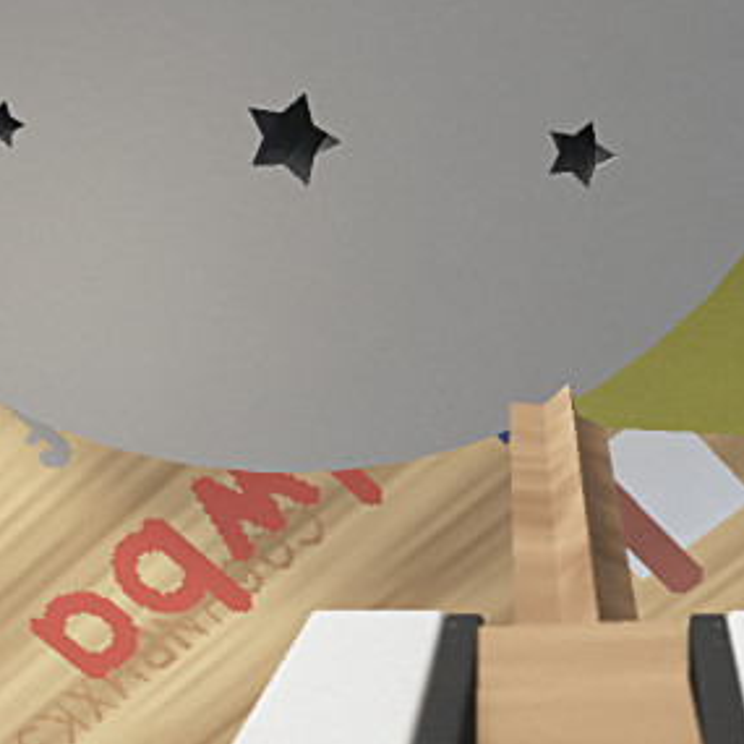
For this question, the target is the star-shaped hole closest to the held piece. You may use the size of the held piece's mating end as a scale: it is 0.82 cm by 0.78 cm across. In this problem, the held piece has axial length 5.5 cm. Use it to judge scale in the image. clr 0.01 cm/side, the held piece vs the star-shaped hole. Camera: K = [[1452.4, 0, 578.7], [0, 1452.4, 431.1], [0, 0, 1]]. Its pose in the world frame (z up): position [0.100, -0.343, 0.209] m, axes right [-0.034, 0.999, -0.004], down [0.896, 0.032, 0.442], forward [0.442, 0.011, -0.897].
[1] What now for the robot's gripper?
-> Swing the held piece's back end 3.3° left, pivoting on its tip. Roll it 3.4° clockwise, as seen from its back end. Move the held piece 1.8 mm right and 2.2 mm to the near side. Then guide it straight in.
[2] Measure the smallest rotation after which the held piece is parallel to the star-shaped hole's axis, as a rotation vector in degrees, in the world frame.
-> [3, 2, 0]
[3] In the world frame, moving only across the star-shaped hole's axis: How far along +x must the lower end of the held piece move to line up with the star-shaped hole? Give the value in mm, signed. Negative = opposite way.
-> -2.2
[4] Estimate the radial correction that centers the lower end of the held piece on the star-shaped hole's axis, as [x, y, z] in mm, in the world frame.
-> [-2.2, 1.8, 0.0]
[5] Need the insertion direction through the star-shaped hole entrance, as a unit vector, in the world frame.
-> [0.00, 0.00, -1.00]
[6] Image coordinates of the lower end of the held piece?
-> x=553, y=429
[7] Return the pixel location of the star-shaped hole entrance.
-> x=579, y=154
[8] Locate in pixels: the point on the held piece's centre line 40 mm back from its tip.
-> x=579, y=719
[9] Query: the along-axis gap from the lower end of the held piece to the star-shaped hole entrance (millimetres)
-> 75.5 mm
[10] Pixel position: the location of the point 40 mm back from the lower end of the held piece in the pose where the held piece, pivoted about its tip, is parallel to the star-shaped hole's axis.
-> x=538, y=737
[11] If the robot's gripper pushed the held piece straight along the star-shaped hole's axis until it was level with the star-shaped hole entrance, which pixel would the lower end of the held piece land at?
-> x=565, y=171
